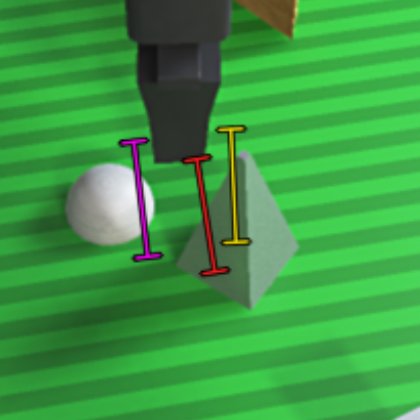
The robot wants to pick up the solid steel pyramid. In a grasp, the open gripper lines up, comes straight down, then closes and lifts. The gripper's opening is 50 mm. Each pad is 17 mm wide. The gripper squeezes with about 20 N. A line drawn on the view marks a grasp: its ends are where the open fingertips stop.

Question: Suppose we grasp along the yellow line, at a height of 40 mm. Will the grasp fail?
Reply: No.
